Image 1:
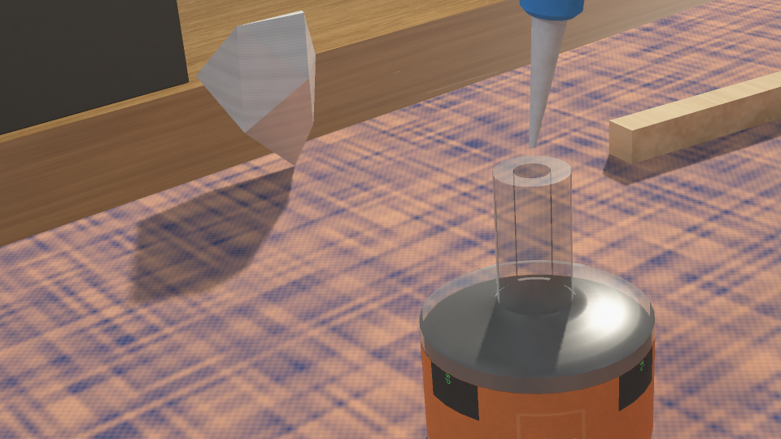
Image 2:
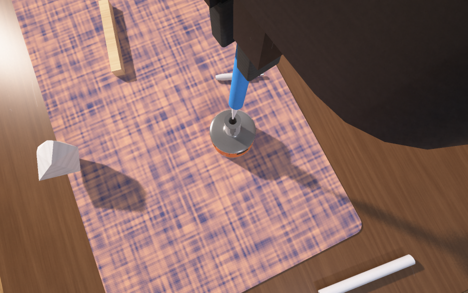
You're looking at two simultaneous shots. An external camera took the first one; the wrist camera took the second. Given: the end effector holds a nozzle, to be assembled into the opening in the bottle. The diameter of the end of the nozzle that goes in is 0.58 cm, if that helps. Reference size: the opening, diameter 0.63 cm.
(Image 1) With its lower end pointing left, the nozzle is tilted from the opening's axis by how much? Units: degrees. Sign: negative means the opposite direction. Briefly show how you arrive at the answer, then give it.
Lower end at (532, 146)
20 mm back along its center line: (547, 30)
If it were straight, that would be at (529, 28)
The difference has a component of 18.3 px right
At about 6.4 px/mm, that's 18.3 / 6.4 = 2.9 mm
Its upper end leans asin(2.9 / 20) = 8° that way, so its lower end points left
So: 8
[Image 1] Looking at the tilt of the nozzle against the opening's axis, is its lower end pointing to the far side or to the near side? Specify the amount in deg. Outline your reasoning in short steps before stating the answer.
If it were straight, the nozzle would be seen about 68° from end-on
It's seen about 66° from end-on
Its upper end leans 68 - 66 = 2° to the near side, so its lower end points to the far side
So: Far side, 2°
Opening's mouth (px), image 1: (531, 170)
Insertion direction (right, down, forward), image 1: [0.07, 0.90, 0.43]
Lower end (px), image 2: (232, 118)
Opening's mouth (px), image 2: (232, 120)
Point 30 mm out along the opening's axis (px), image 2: (232, 106)
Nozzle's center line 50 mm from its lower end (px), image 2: (240, 80)
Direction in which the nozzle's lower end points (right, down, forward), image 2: [-0.09, 0.33, 0.94]
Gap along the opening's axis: 4.4 mm
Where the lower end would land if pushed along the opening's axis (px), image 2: (232, 120)
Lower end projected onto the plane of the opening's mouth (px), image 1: (533, 170)
